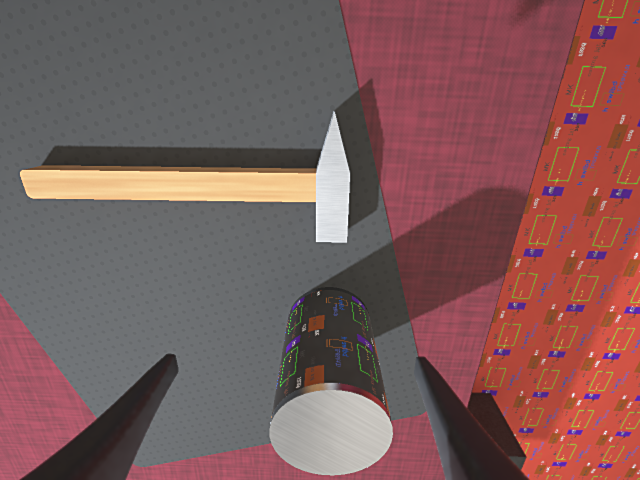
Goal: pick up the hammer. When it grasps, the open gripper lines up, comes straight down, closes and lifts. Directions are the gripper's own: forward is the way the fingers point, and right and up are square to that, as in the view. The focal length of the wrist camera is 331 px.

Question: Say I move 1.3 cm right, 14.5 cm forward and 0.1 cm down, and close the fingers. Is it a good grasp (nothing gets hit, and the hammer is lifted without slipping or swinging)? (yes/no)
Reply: yes

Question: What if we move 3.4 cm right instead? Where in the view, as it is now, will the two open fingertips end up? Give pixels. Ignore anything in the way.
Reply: (269, 363) and (508, 366)

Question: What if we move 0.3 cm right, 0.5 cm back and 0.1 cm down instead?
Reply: (179, 376) and (425, 379)
